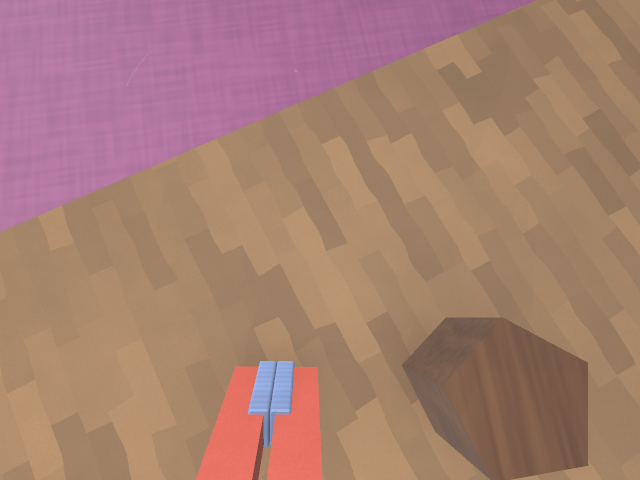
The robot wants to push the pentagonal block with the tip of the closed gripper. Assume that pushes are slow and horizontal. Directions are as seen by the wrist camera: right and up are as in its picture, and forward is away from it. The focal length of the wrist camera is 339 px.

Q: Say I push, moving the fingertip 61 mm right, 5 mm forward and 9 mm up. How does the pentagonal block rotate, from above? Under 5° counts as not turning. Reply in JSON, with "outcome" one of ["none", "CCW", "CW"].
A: {"outcome": "CW"}

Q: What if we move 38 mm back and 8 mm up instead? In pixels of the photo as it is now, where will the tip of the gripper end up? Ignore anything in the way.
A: (259, 403)
